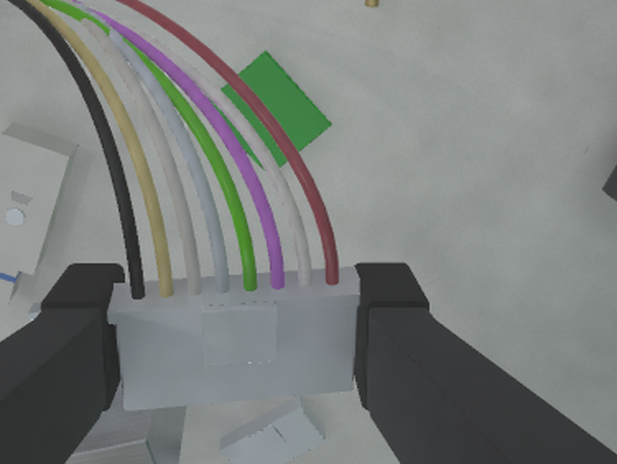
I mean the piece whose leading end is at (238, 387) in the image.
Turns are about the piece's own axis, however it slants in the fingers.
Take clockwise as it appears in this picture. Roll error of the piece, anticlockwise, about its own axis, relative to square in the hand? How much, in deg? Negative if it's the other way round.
7
